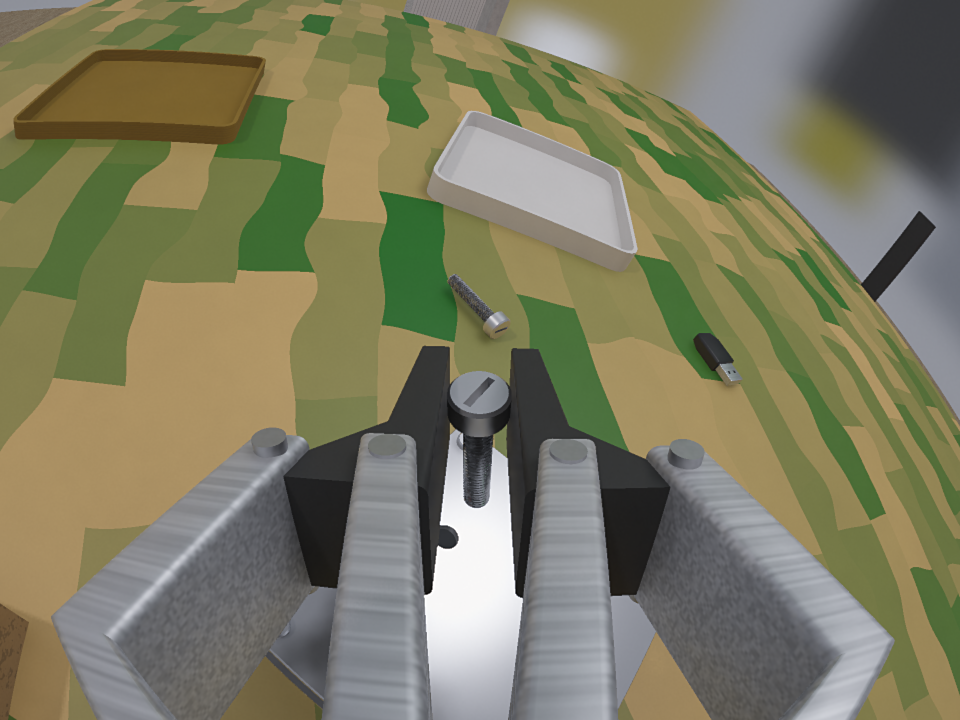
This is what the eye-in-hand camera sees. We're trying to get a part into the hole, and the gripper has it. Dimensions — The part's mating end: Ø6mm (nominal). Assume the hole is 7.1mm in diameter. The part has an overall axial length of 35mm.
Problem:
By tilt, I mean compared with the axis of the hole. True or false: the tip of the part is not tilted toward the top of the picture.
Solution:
True
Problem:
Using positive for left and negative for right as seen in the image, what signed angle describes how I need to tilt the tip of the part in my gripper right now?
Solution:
18°
